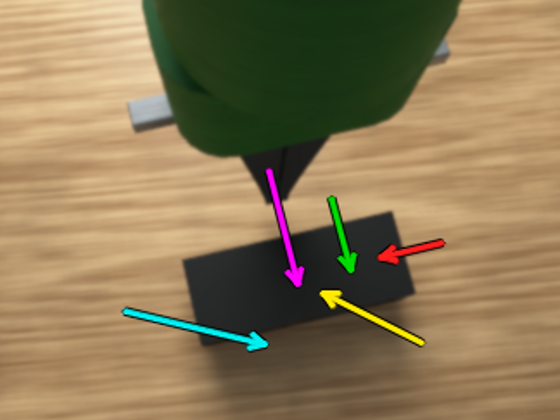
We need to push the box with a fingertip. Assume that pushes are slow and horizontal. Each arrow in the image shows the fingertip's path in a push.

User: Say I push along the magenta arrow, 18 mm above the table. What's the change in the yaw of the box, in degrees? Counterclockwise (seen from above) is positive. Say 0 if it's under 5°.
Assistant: 0
